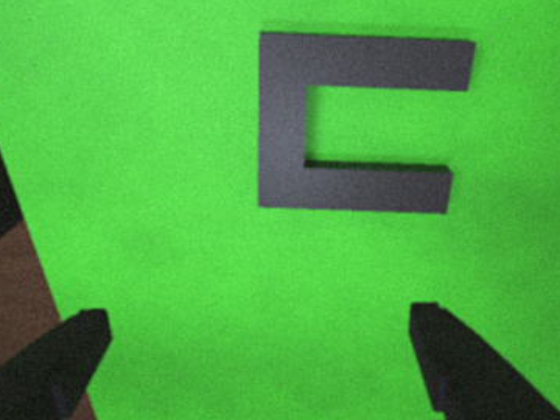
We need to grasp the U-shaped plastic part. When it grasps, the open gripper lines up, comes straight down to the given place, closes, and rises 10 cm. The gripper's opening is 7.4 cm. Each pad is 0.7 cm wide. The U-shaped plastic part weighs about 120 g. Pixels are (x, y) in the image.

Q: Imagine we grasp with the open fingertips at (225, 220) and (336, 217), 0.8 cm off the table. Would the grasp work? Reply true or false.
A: false
